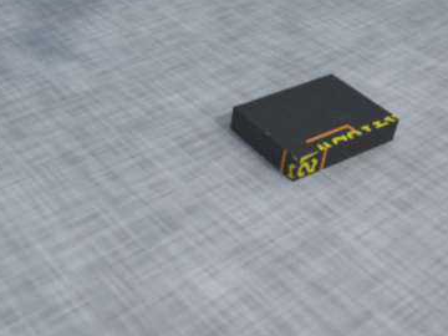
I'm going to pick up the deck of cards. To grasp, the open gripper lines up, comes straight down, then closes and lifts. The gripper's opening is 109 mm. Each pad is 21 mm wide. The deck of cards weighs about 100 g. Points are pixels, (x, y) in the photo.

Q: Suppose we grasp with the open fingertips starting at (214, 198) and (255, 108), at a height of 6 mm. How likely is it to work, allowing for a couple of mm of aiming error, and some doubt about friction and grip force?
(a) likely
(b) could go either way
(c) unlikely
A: c
